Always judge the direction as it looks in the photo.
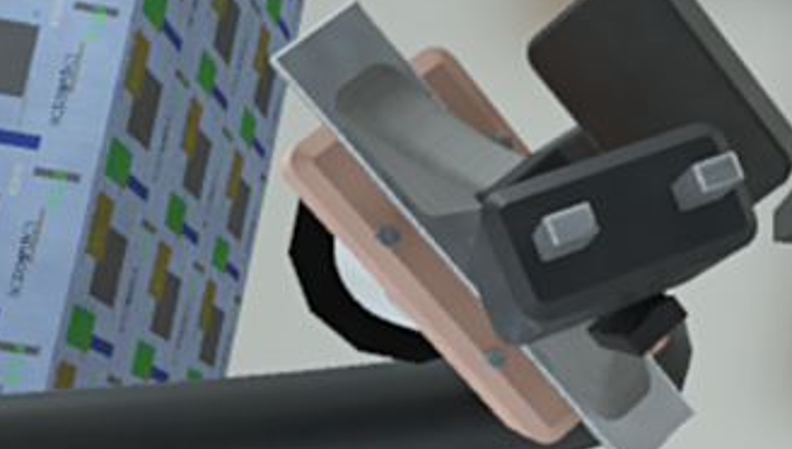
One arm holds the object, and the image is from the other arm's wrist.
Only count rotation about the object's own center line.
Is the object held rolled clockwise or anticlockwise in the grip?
clockwise
